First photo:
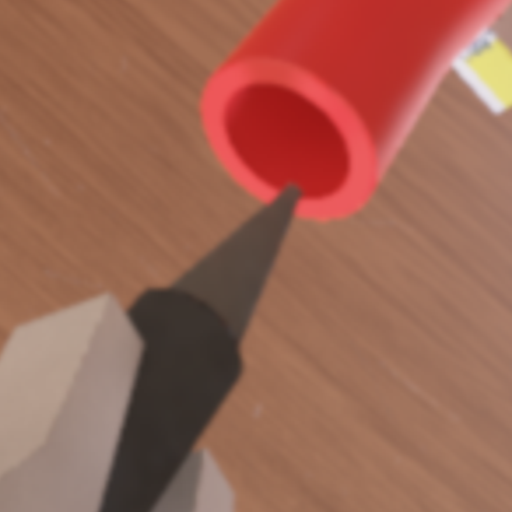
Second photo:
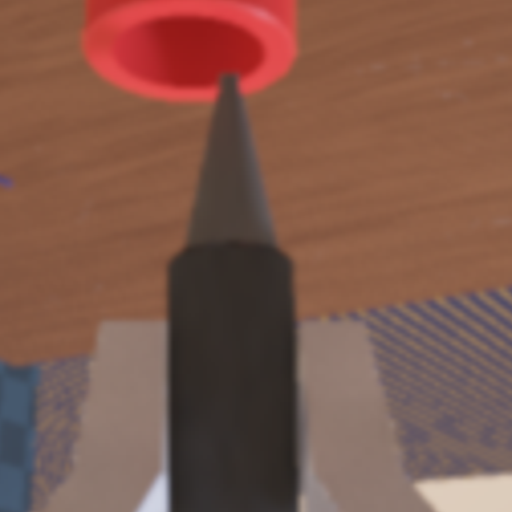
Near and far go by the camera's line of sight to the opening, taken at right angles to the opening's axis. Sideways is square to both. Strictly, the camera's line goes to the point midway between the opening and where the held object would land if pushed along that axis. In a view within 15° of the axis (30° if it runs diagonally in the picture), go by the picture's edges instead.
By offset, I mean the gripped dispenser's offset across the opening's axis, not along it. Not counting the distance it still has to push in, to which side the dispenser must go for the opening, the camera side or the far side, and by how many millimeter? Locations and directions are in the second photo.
To the far side, 1 mm.
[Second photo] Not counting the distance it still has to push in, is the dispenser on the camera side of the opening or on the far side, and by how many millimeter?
On the camera side, 1 mm.
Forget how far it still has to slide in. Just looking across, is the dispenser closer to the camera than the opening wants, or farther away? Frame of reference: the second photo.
closer
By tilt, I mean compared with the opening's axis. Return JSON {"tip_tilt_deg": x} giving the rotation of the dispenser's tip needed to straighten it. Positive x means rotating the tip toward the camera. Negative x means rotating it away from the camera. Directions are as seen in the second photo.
{"tip_tilt_deg": -4}
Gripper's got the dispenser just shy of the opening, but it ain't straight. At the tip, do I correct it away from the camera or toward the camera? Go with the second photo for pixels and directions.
Away
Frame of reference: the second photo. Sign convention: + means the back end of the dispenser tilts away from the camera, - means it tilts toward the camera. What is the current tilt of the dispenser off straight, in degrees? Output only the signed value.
+4
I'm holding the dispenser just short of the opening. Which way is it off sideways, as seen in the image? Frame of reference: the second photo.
Right.
